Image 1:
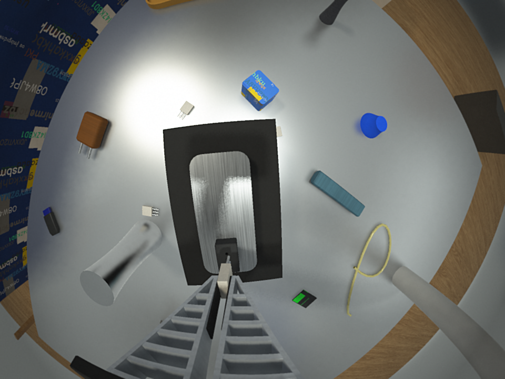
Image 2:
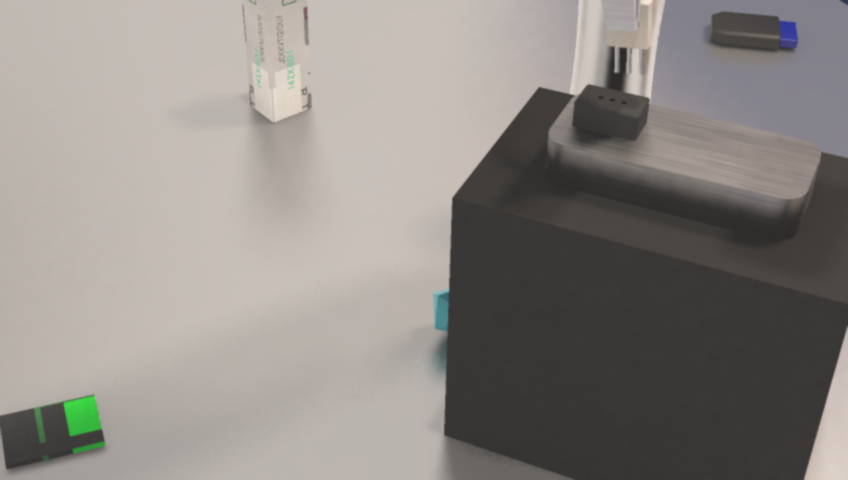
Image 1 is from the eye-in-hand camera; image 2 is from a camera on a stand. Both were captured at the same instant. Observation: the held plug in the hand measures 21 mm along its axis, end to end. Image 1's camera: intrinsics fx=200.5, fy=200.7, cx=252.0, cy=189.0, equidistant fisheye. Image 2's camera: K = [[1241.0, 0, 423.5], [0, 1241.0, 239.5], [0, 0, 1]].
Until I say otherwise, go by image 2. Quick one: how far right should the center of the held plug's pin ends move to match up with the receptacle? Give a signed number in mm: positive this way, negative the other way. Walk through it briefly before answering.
Leading end at (628, 72), receptacle at (612, 99)
Gap along the axis ≈ 10.8 mm
Pushed straight in, it lands at (624, 105)
Its miss has a component of 13.0 px right
Scale that way ≈ 3.45 px/mm
Offset = 13.0 / 3.45 = 3.8 mm
=> -3.8

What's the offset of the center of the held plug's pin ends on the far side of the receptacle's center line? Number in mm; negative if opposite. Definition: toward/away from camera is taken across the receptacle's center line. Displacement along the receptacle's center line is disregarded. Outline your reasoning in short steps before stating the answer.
Image 2: leading end at (628, 72), receptacle at (612, 99)
Image 1: leading end at (229, 261), receptacle at (227, 259)
Let g be the gap along the axis, d the offset away from image 2's camera, and s the offset to the right in image 2
s ≈ 3.8 mm
In image 2 it looks 8.1 mm out along the axis: 0.87 g + 0.49 d = 8.1
In image 1 it looks 1.1 mm across the axis (right is positive): -0.92 d - 0.39 s = 1.1
Solving: g = 10.9 mm, d = -2.8 mm
=> -2.8

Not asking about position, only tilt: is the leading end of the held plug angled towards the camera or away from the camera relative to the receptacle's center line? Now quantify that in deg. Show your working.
Leading end at (628, 72)
10 mm back along its center line: (629, 39)
If it were straight, that would be at (632, 41)
The difference has a component of 2.4 px away from the camera
At about 1.61 px/mm, that's 2.4 / 1.61 = 1.5 mm
Its back end leans asin(1.5 / 10) = 9° that way, so its leading end points towards the camera
=> 9° towards

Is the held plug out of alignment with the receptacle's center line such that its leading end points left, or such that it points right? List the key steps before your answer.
Leading end at (628, 72)
10 mm back along its center line: (629, 39)
If it were straight, that would be at (632, 41)
The difference has a component of 3.5 px left
At about 3.58 px/mm, that's 3.5 / 3.58 = 1.0 mm
Its back end leans asin(1.0 / 10) = 6° that way, so its leading end points right
=> right
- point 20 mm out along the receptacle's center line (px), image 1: (226, 278)
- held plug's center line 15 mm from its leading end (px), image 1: (225, 281)
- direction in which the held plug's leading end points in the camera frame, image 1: [0.02, -0.31, 0.95]
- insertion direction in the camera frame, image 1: [-0.09, -0.17, 0.98]
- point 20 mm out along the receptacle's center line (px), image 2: (619, 38)
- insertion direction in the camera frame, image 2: [-0.01, 0.81, 0.59]
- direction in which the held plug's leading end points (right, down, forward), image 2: [0.05, 0.89, 0.45]
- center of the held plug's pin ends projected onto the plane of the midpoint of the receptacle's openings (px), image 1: (229, 252)

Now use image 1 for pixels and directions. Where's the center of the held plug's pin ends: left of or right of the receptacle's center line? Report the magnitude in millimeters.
1.2 mm right
